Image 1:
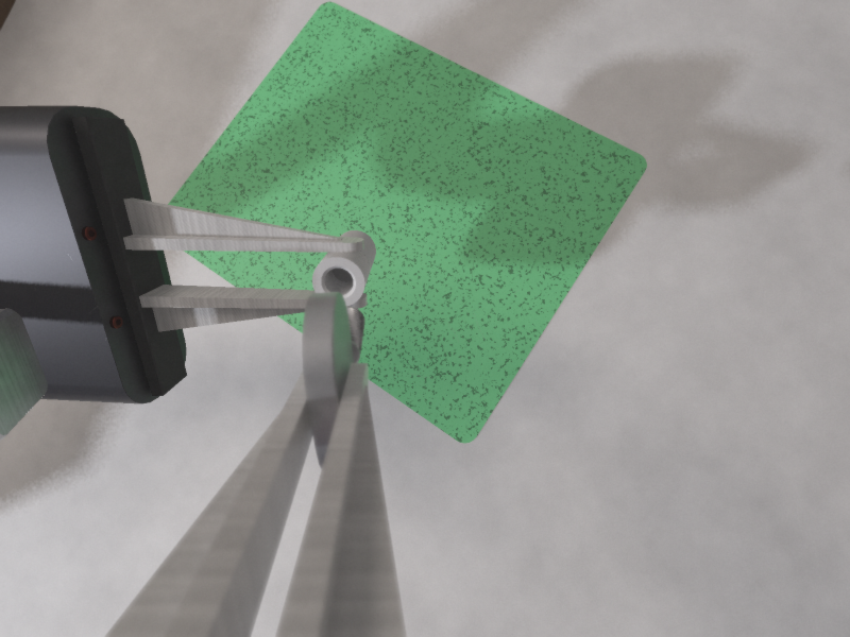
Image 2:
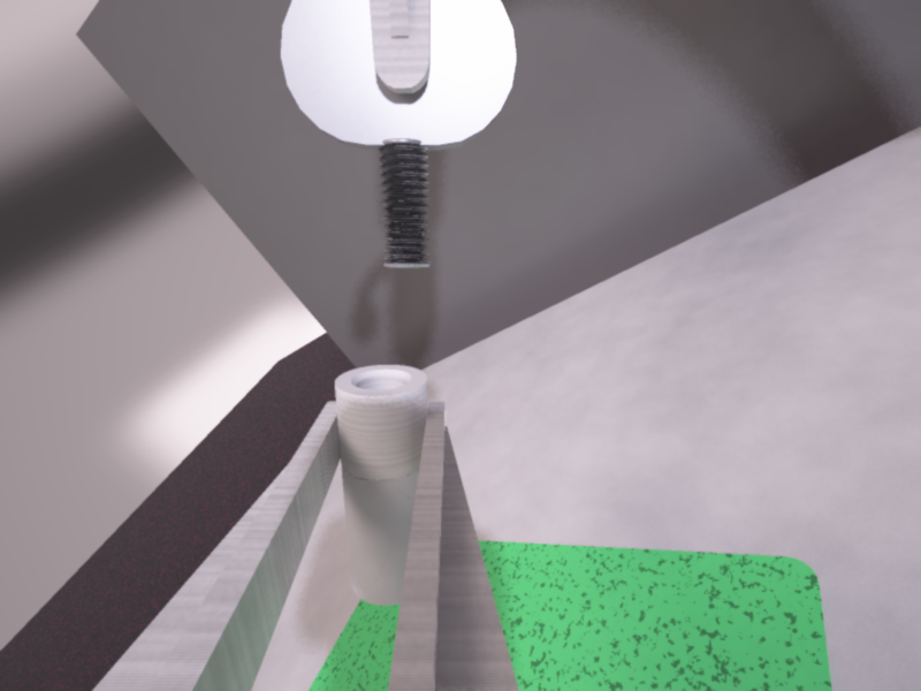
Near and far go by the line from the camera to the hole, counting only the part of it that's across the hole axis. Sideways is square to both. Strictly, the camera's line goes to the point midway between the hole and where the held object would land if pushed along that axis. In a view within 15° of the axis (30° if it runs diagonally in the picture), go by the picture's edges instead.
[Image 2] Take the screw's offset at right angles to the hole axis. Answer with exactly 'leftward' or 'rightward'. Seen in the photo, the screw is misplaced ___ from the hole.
rightward
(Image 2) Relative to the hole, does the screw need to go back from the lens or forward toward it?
Forward toward the lens, 5.9 mm.
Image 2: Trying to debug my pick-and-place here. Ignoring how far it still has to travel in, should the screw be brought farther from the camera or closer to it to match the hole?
Closer
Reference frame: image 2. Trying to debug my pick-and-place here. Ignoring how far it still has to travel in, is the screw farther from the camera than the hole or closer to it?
Farther
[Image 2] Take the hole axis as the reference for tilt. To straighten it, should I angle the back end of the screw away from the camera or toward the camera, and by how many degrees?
Toward the camera, 2.9 degrees
